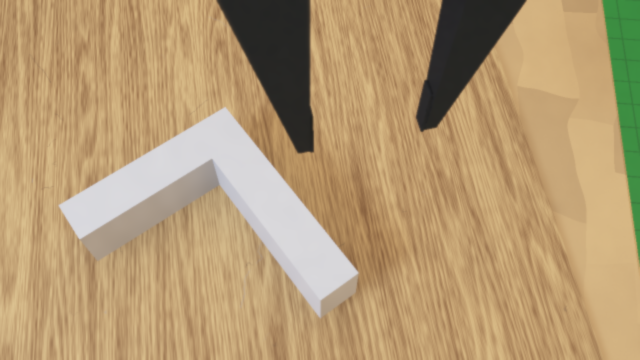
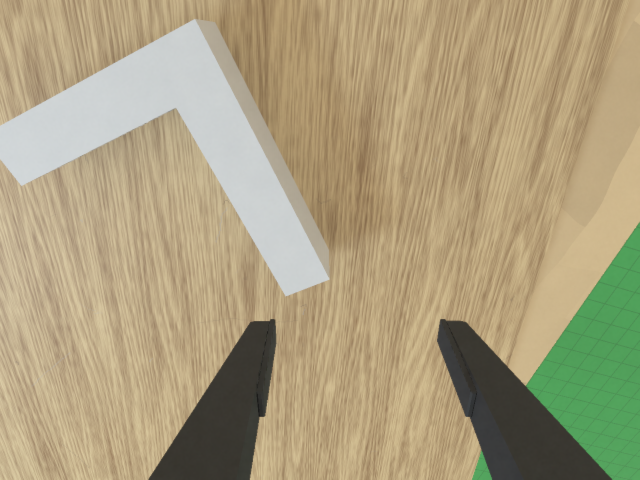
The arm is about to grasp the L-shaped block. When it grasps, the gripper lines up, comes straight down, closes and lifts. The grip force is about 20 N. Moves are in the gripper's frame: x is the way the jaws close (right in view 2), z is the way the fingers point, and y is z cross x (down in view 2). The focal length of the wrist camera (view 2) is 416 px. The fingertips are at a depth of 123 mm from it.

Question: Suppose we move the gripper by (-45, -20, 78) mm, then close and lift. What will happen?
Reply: The fingers miss it, and close on air.

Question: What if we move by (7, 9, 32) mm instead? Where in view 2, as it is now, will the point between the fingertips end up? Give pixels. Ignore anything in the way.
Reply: (369, 296)

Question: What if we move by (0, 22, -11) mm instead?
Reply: (357, 412)
